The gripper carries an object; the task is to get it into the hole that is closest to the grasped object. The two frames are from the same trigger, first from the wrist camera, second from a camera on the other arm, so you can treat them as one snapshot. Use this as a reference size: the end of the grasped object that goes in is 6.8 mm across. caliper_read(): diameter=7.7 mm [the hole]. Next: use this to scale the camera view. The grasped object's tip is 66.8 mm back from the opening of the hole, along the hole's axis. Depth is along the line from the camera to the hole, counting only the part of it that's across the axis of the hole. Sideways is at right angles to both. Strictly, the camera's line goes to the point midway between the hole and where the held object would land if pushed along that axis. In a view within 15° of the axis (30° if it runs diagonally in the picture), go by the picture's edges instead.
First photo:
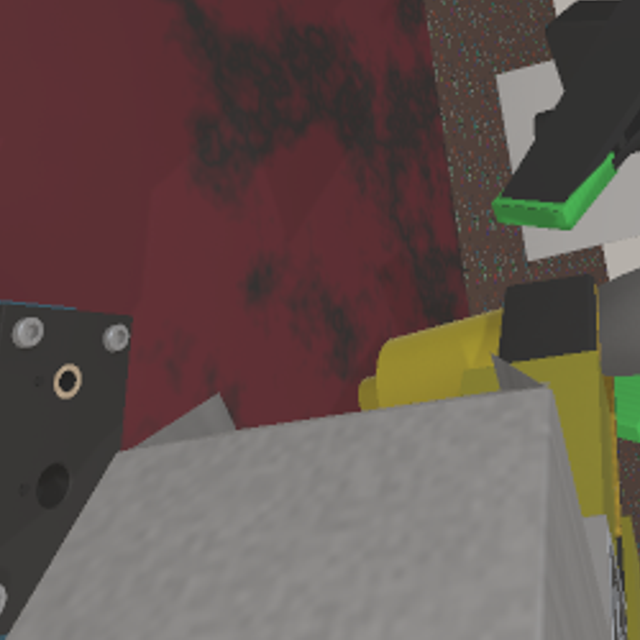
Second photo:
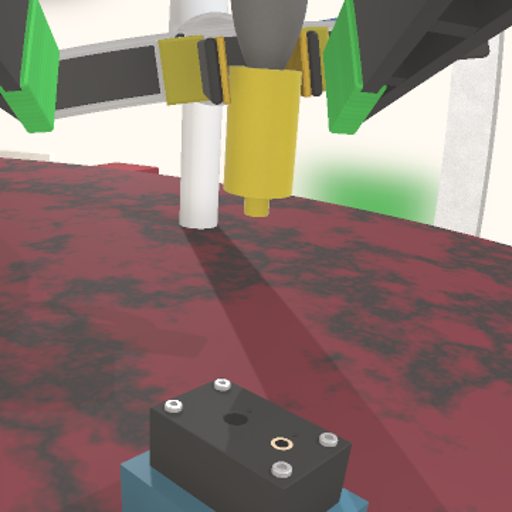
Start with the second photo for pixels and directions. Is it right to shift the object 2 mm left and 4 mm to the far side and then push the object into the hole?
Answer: Not yet. Tilt the object's back end 4° to the far side, pivoting on its tip. Then make that move, and guide it straight in.
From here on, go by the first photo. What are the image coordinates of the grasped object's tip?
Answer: [366, 397]
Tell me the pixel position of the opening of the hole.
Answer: [54, 485]
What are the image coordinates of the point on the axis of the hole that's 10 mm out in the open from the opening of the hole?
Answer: [99, 475]
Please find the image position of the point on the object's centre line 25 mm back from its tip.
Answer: [487, 363]
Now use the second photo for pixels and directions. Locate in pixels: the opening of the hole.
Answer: [235, 418]
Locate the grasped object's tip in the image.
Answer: [256, 213]
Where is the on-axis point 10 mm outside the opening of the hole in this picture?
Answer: [237, 391]
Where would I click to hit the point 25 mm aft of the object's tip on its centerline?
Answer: [262, 122]
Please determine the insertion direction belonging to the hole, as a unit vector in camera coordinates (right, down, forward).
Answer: [-0.02, 0.88, 0.47]
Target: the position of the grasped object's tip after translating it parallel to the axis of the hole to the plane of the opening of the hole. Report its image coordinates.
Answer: [239, 424]
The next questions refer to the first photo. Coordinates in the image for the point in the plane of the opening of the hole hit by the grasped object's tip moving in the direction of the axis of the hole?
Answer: [65, 464]
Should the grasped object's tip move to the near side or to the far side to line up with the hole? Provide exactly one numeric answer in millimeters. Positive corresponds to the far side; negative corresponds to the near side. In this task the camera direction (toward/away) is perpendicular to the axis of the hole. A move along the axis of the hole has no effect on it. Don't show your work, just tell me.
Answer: -2
